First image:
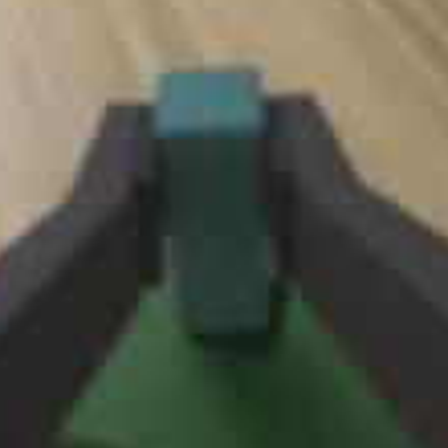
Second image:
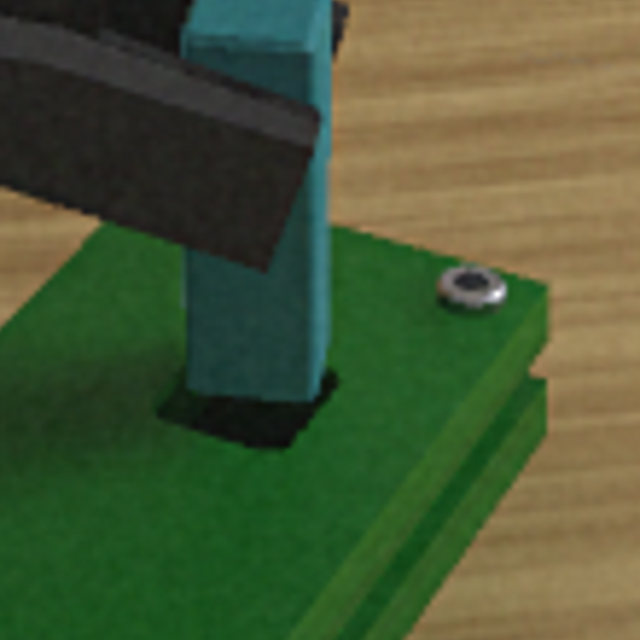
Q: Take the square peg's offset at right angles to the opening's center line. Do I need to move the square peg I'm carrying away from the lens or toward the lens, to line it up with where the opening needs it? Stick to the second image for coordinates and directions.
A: I need to move it toward the lens.
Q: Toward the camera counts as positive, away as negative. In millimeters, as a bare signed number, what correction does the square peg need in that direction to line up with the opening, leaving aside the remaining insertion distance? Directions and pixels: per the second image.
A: 2
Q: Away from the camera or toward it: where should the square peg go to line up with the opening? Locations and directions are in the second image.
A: Toward it
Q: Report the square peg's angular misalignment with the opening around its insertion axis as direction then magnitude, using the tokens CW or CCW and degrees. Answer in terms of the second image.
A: CCW 18.2
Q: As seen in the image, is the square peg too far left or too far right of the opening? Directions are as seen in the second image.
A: Too far right
